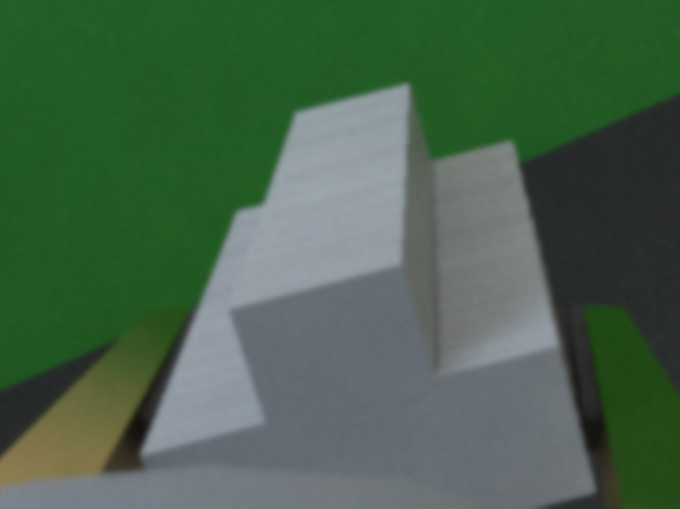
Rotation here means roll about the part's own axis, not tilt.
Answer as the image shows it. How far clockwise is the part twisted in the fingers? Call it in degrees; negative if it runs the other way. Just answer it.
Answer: -14

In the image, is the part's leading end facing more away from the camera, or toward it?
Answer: Away

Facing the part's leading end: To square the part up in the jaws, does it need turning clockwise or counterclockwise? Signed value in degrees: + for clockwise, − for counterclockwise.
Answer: -14

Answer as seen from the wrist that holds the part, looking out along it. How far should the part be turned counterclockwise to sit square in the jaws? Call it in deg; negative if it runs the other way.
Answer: -14
